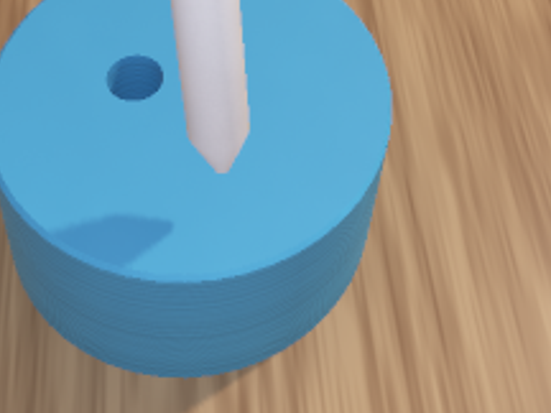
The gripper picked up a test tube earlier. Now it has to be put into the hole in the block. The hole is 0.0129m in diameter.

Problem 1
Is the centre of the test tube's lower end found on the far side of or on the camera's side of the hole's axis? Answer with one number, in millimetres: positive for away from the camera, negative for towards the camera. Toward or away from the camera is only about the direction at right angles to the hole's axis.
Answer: -32.5
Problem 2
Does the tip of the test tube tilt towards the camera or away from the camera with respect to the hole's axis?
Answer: towards
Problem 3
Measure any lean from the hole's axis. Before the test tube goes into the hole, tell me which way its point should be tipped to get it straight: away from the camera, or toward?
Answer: Away
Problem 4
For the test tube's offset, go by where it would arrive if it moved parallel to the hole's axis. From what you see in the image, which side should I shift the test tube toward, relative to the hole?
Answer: The left
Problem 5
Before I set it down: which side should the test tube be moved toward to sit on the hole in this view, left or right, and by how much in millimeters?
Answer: Left, 18.0 millimeters
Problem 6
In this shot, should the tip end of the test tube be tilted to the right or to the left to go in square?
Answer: It should be tilted to the left.
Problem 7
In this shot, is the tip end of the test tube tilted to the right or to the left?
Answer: It's tilted to the right.
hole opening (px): [135, 77]
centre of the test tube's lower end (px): [222, 168]
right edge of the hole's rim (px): [163, 76]
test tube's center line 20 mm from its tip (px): [214, 95]
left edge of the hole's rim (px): [106, 79]
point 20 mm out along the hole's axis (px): [131, 22]
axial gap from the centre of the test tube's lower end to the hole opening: 12.2 mm
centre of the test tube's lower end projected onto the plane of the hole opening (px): [221, 199]
